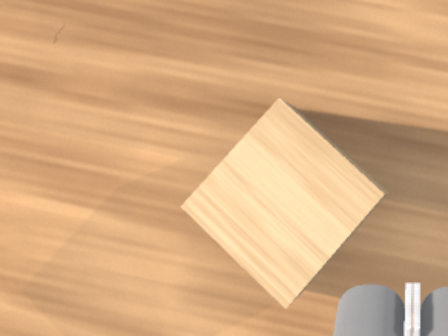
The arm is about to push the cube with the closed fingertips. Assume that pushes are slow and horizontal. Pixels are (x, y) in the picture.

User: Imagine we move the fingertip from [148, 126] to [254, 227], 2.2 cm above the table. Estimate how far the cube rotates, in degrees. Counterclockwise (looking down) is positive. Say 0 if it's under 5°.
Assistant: 57
